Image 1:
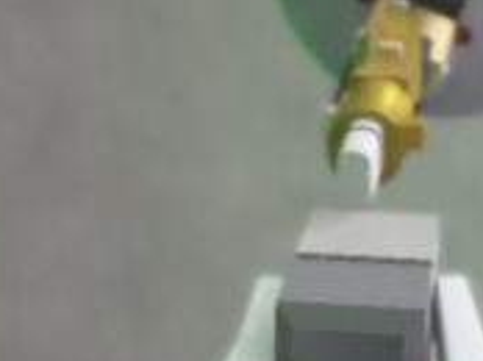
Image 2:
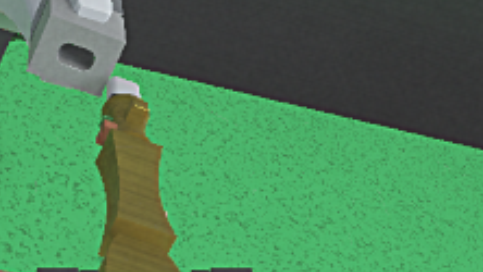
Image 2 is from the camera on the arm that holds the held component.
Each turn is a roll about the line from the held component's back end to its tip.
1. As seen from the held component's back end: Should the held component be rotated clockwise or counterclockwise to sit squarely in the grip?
Counterclockwise
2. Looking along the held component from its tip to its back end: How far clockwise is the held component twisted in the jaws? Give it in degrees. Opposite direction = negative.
-22
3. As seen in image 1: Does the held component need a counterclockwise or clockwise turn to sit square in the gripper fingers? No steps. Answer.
Clockwise
